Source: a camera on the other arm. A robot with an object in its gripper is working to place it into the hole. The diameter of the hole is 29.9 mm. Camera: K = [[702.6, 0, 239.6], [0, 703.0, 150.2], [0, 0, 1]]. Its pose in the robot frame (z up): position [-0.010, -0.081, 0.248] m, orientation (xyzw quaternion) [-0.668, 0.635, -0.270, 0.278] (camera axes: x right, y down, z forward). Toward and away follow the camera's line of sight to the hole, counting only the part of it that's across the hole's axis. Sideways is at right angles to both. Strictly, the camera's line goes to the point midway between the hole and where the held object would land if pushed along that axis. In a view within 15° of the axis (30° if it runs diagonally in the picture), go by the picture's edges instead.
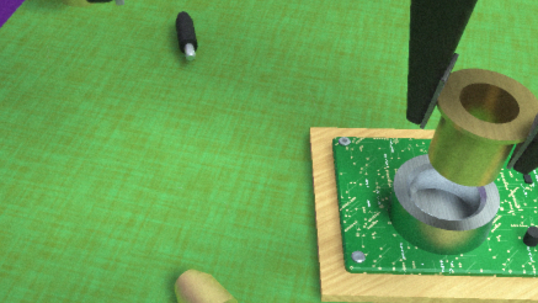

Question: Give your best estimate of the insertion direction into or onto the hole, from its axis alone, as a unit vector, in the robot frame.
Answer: [0.00, 0.00, -1.00]

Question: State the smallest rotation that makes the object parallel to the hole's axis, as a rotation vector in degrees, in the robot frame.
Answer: [-4, 2, 0]

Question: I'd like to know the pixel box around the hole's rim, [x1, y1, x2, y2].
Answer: [410, 165, 481, 216]

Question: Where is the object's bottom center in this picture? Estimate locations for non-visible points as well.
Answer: [463, 159]

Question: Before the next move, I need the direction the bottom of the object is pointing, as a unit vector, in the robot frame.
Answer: [0.04, 0.07, -1.00]

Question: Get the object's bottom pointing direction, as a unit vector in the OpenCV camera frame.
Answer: [-0.07, 0.69, 0.72]

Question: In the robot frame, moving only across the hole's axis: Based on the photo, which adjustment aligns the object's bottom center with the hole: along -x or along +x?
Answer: +x

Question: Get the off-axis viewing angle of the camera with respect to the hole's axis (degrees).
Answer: 45

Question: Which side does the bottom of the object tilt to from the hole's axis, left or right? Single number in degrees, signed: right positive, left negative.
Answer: -4

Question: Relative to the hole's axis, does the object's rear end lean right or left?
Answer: Right

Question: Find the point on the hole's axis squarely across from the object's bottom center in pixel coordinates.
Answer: [458, 150]

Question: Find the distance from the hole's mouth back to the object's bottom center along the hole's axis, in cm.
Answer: 2.4

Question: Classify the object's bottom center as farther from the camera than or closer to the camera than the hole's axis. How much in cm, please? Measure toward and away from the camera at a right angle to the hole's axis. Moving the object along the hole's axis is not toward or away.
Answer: 0.4 cm closer

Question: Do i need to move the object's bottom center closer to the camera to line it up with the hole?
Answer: No

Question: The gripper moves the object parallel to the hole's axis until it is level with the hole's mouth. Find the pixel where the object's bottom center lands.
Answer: [450, 198]

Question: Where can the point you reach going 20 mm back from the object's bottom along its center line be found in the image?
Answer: [479, 123]
